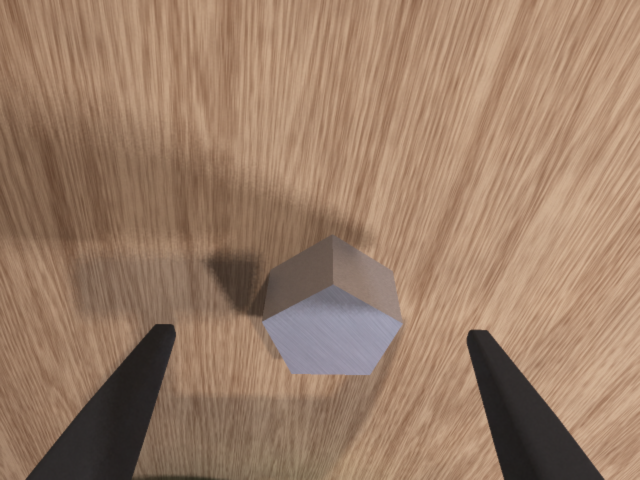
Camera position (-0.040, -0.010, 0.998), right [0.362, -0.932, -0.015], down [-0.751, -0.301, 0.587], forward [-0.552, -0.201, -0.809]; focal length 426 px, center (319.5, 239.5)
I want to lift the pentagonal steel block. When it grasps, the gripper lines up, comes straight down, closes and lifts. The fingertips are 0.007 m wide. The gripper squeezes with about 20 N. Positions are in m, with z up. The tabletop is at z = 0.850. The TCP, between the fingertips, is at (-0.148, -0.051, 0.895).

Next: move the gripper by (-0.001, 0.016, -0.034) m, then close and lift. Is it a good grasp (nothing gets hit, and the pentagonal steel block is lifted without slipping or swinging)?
No
